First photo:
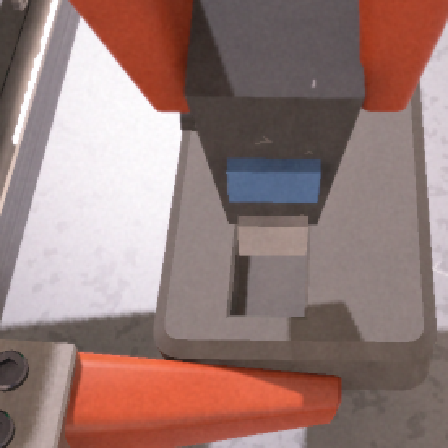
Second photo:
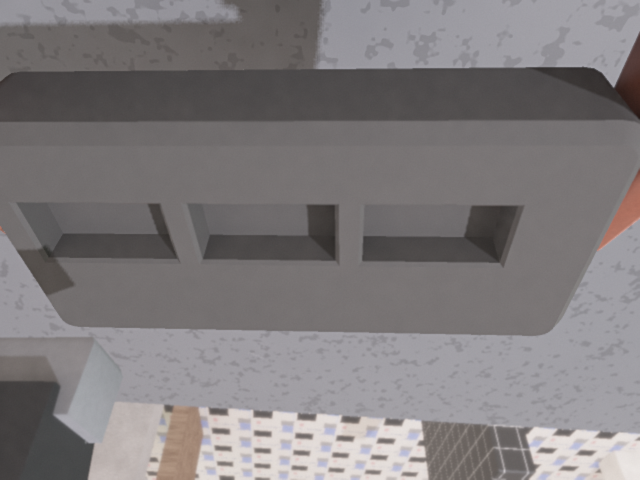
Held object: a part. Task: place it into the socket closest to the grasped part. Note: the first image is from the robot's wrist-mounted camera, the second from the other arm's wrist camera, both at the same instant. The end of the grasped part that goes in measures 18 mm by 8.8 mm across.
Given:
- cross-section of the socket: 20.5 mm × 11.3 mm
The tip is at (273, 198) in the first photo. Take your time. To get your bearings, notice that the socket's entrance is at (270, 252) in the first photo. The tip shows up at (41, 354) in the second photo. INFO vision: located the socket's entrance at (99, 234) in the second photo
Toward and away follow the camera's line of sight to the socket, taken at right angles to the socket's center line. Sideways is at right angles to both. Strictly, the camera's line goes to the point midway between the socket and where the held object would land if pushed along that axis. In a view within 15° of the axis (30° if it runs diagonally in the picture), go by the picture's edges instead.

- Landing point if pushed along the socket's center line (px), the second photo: (97, 244)

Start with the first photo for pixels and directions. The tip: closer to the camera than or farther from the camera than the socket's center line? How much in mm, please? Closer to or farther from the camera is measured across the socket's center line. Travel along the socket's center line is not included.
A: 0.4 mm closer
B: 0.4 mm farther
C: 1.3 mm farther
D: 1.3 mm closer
D

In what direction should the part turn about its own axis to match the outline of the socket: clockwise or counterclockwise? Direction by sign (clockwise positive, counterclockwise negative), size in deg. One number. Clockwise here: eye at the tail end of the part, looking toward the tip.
2

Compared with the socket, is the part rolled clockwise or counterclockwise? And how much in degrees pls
Counterclockwise, 2°

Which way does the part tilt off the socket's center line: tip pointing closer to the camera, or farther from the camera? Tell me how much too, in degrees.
Farther, 1°
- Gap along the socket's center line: 19.0 mm

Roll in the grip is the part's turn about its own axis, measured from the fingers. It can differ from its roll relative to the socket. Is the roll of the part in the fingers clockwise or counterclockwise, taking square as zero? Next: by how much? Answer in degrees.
Counterclockwise, 2°
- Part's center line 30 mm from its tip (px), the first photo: (275, 63)
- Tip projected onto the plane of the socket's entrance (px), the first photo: (283, 257)
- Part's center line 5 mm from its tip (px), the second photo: (23, 393)

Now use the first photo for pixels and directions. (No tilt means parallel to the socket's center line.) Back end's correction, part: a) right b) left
b

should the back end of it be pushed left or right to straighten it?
left
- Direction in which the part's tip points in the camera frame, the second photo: [0.04, -0.76, 0.65]

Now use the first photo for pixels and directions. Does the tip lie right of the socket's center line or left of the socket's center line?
Right

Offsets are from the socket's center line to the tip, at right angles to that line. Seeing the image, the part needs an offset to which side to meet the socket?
The left

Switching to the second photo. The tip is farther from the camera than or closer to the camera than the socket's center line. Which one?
Farther

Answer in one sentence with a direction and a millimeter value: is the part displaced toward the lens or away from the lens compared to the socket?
It is displaced 2.2 mm away from the lens.
